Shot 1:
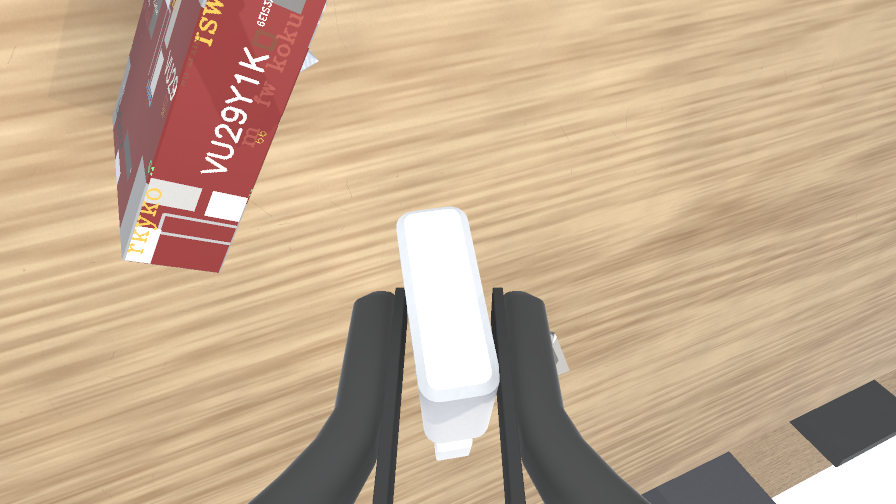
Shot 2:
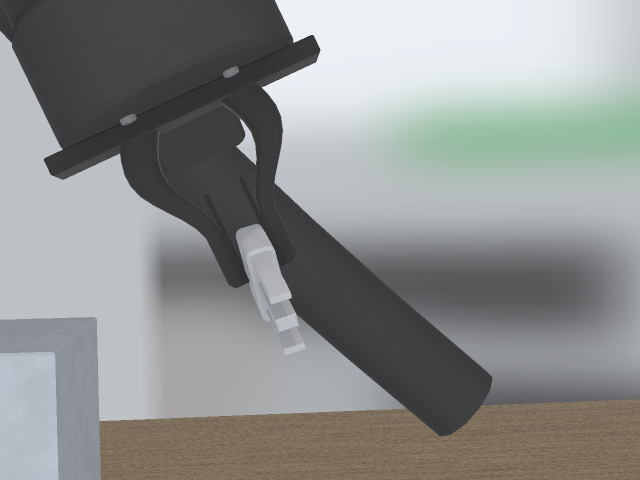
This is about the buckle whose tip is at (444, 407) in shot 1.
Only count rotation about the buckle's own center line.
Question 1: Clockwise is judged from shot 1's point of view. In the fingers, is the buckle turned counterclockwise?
Yes

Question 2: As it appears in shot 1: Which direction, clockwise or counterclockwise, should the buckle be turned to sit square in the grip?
Clockwise
